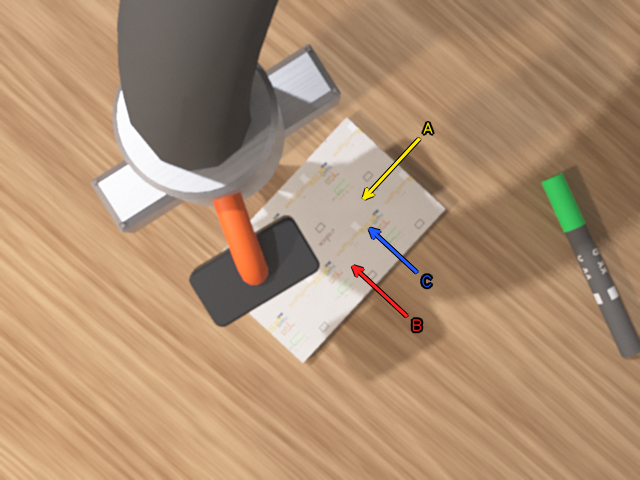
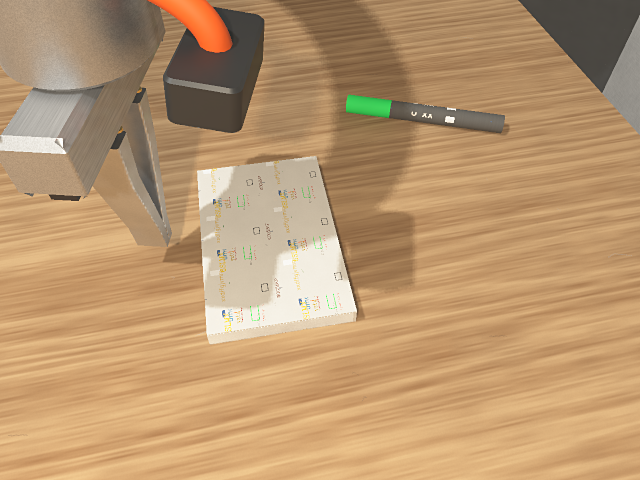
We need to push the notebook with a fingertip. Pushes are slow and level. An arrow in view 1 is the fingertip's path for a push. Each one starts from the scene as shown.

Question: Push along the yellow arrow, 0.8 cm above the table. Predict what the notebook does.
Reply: It slides along with almost no turn.

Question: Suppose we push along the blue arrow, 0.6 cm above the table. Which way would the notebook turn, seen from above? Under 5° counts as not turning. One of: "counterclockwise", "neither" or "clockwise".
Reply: counterclockwise
